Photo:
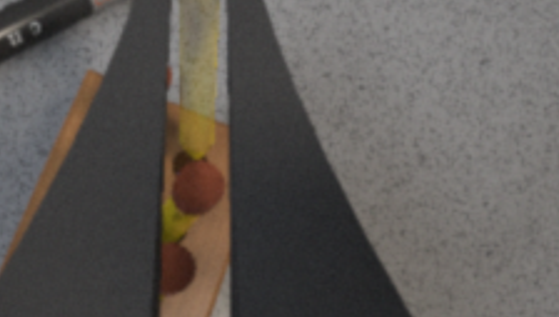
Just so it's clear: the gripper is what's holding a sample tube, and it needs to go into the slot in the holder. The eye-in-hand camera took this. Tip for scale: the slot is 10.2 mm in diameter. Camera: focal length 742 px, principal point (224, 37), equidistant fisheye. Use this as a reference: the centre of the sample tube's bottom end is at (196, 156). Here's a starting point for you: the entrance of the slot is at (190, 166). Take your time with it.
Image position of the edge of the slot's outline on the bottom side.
(190, 183)

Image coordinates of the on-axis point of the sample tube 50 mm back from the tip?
(198, 23)

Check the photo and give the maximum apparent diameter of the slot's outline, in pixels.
36 px

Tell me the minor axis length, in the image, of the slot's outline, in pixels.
34 px

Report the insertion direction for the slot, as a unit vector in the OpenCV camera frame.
[-0.22, 0.43, 0.88]

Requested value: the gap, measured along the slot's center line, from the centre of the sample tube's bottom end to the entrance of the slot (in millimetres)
9 mm

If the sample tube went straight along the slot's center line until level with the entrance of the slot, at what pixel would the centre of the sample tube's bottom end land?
(190, 166)

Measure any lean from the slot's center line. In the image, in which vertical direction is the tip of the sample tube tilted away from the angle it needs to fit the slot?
Down

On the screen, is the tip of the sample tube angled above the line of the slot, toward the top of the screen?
No
